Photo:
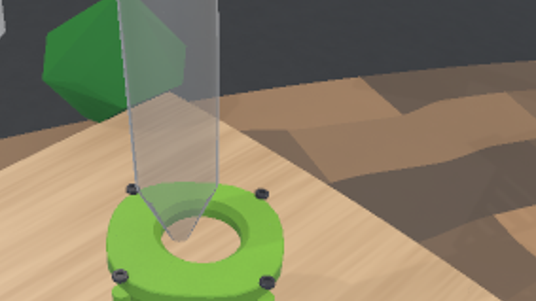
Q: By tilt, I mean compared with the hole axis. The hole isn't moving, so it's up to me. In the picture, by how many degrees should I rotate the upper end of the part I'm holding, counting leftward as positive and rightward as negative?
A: -3°

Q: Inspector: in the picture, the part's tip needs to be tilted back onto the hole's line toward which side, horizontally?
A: Left

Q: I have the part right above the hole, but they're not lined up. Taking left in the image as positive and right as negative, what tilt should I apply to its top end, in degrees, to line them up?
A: -3°

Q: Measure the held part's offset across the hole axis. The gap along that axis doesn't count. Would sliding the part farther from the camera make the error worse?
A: No

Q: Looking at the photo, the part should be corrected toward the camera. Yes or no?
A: No

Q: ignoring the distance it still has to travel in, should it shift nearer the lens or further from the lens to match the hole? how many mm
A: further from the lens, 3.0 mm

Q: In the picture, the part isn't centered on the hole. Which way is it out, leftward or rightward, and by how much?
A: Leftward, 6.0 mm
